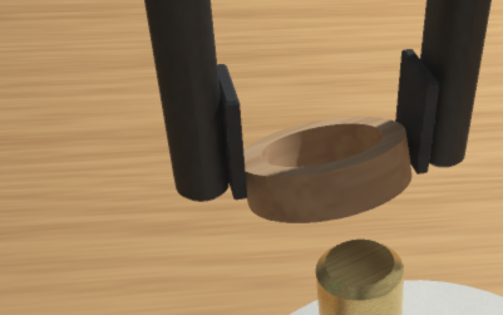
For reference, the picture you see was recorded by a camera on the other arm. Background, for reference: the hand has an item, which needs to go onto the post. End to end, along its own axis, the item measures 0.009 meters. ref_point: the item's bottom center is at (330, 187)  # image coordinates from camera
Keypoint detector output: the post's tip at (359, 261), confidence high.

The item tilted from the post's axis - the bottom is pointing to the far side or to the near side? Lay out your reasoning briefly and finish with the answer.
If it were straight, the item would be seen about 54° from end-on
It's seen about 69° from end-on
Its tail end leans 69 - 54 = 15° to the far side, so its bottom points to the near side
So: near side

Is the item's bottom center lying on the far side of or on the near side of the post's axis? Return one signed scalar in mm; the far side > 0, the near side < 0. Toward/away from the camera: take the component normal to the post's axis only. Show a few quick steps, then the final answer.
Bottom at (330, 187), post at (359, 261)
Gap along the axis ≈ 13.1 mm
Pushed straight on, it lands at (333, 238)
Its miss has a component of 24.3 px to the far side
Scale that way ≈ 3.23 px/mm
Offset = 24.3 / 3.23 = 7.5 mm
So: 7.5

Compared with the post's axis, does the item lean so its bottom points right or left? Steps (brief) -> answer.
Bottom at (330, 187)
10 mm back along its center line: (320, 139)
If it were straight, that would be at (328, 144)
The difference has a component of 7.7 px left
At about 5.36 px/mm, that's 7.7 / 5.36 = 1.4 mm
Its tail end leans asin(1.4 / 10) = 8° that way, so its bottom points right
So: right
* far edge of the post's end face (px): (358, 239)
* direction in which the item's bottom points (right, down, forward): [0.14, 0.88, 0.45]
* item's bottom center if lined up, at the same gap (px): (358, 210)
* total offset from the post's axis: 9.1 mm
